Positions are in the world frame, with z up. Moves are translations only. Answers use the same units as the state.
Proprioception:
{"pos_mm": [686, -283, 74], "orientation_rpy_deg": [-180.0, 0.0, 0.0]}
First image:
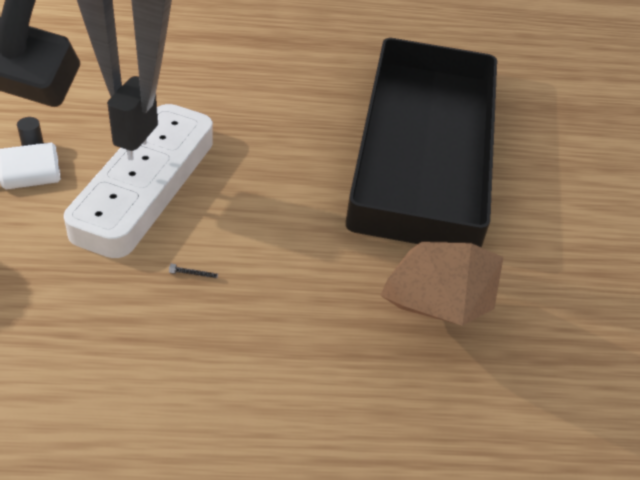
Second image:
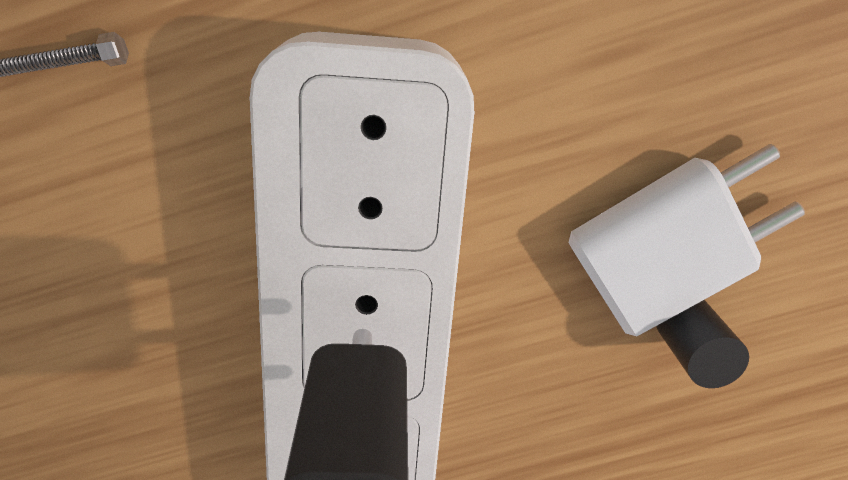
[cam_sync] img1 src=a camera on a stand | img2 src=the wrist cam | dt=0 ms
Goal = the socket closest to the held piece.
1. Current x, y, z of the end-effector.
[686, -283, 74]
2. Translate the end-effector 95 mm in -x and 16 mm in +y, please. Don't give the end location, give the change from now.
[-95, 16, 0]
